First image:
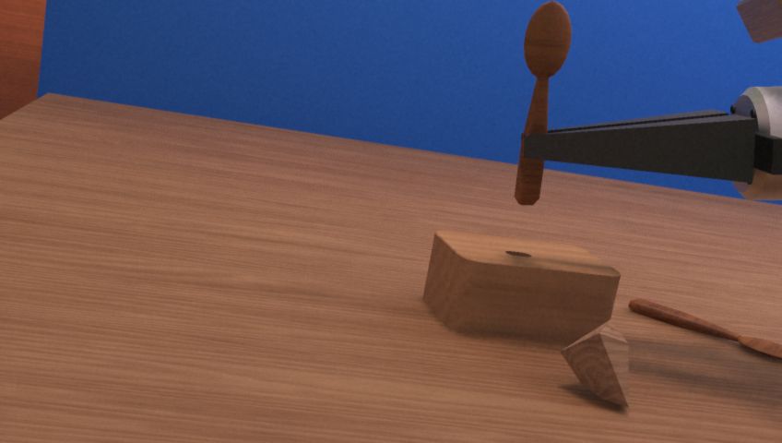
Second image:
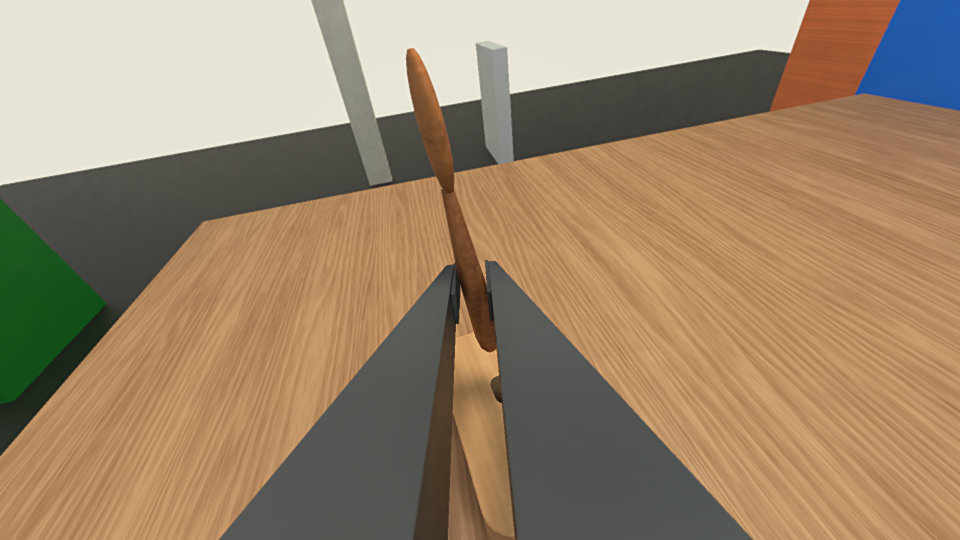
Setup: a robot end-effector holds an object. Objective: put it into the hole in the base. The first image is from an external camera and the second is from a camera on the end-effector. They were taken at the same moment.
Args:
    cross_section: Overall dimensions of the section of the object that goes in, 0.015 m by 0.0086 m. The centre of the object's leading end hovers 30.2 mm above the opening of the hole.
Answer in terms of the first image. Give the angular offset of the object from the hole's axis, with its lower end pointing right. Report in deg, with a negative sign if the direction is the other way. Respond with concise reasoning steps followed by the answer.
Lower end at x=526, y=204
50 mm back along its center line: x=537, y=117
If it were straight, that would be at x=543, y=117
The difference has a component of 6.2 px left
At about 1.81 px/mm, that's 6.2 / 1.81 = 3.4 mm
Its top leans asin(3.4 / 50) = 4° that way, so its lower end points right
Answer: 4

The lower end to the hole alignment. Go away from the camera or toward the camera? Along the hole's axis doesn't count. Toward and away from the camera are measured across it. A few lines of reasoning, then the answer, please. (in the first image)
The first image: lower end at x=526, y=204, hole at x=518, y=254
The second image: lower end at x=488, y=345, hole at x=502, y=389
Let g be the gap along the axis, d the offset away from the first image's camera, and s the offset to the right in the first image
s ≈ -1.6 mm
In the first image it looks 28.7 mm out along the axis: 0.98 g + 0.22 d = 28.7
In the second image it looks -3.6 mm across the axis (right is positive): 0.99 d - 0.16 s = -3.6
Solving: g = 30.2 mm, d = -3.9 mm
Answer: away

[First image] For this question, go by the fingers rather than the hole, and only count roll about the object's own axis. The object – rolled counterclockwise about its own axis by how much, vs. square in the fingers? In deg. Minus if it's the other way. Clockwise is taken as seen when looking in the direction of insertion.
19

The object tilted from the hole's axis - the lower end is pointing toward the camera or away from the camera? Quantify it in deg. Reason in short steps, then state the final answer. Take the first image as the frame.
If it were straight, the object would be seen about 80° from end-on
It's seen about 75° from end-on
Its top leans 80 - 75 = 5° toward the camera, so its lower end points away from the camera
Answer: 5° away
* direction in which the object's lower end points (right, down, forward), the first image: [-0.09, 0.95, 0.30]
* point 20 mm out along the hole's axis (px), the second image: x=499, y=363
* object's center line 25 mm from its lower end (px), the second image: x=477, y=301
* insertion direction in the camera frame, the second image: [0.12, 0.78, 0.61]
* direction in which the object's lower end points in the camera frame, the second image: [0.21, 0.82, 0.53]
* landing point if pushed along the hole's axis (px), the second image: x=494, y=385
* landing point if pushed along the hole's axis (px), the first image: x=515, y=254

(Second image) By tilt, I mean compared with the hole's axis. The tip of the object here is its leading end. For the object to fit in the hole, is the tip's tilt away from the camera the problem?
No

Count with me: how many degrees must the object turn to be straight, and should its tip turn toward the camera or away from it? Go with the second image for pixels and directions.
5 degrees, away from the camera.
